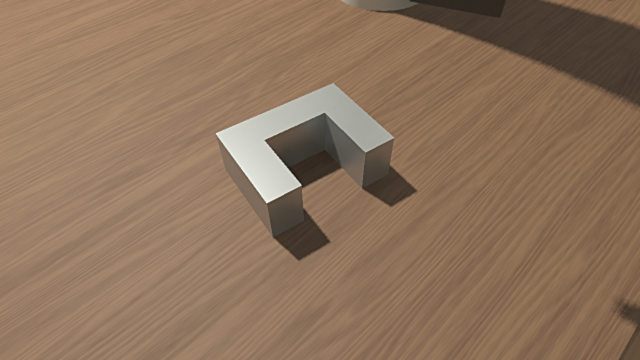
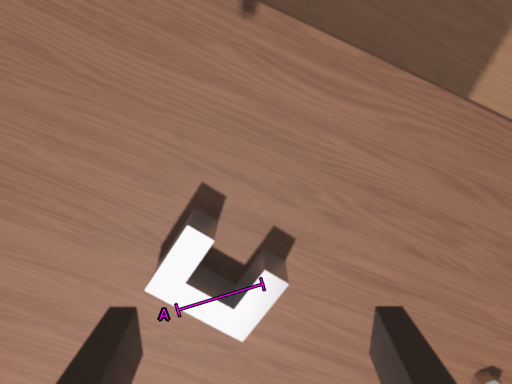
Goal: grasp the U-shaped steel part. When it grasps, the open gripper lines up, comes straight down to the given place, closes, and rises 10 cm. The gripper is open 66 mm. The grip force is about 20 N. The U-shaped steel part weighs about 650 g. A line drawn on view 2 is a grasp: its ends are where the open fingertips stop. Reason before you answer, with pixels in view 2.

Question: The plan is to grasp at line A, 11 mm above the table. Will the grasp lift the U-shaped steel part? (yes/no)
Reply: Open fingertips: (177, 310) and (262, 284)
Way in: a finger hits the U-shaped steel part at (268, 286).
Answer: no
